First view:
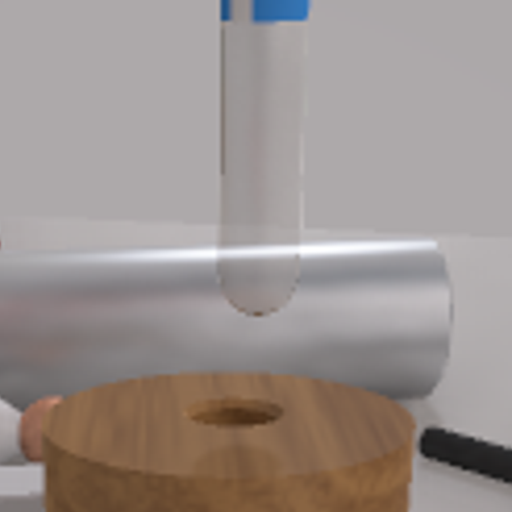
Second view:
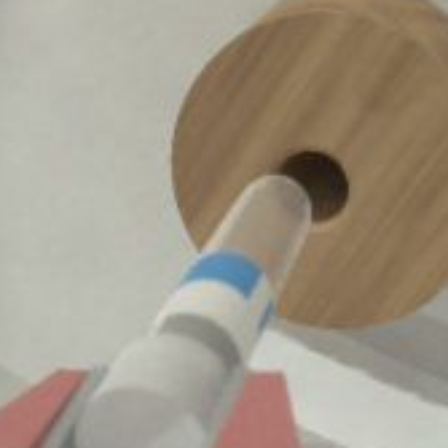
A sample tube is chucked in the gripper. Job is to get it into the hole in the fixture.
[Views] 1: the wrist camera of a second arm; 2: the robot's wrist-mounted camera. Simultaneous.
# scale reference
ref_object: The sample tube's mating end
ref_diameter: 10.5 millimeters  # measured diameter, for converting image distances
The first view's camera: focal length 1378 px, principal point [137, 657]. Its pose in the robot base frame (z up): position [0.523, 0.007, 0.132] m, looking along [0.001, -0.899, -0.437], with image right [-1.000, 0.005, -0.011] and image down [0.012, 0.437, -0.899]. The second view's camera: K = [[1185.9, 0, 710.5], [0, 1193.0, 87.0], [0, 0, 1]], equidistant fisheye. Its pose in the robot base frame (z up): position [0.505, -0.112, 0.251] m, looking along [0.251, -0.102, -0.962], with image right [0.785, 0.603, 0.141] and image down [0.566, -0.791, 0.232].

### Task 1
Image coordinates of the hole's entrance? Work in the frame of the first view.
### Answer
[233, 412]
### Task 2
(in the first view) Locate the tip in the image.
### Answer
[257, 313]
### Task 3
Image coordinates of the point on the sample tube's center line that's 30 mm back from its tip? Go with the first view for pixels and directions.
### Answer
[263, 68]
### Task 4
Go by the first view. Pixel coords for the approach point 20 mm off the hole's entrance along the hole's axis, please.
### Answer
[236, 263]
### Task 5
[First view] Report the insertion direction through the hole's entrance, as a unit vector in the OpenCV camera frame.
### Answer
[0.01, 0.90, 0.44]
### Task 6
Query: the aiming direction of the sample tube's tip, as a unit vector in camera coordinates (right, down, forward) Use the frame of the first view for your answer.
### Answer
[0.02, 0.88, 0.47]
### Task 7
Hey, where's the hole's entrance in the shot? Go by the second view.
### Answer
[310, 189]
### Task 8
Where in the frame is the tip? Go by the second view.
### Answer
[280, 202]
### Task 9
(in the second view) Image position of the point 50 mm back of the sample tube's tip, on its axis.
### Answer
[198, 348]
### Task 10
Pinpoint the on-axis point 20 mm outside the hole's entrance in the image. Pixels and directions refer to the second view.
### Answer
[284, 235]
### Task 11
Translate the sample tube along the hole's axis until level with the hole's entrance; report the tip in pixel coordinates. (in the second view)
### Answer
[298, 173]
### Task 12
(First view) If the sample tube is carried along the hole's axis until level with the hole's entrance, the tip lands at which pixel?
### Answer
[255, 414]
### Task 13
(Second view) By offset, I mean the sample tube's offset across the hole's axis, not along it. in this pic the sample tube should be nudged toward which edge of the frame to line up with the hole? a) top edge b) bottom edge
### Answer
b
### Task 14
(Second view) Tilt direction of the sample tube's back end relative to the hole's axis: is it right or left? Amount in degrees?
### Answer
Right, 1.7 degrees
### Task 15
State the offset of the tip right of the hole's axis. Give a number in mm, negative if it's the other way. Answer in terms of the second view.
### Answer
-2
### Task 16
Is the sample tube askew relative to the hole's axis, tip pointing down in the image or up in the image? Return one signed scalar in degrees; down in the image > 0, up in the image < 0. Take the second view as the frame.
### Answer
1.5
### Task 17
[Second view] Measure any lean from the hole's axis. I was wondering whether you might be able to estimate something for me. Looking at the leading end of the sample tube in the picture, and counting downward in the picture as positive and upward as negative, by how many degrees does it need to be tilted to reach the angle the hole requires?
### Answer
-1.5°
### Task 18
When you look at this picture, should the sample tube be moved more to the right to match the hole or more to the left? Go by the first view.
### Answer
left
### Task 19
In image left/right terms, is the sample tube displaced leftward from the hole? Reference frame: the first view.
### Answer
No
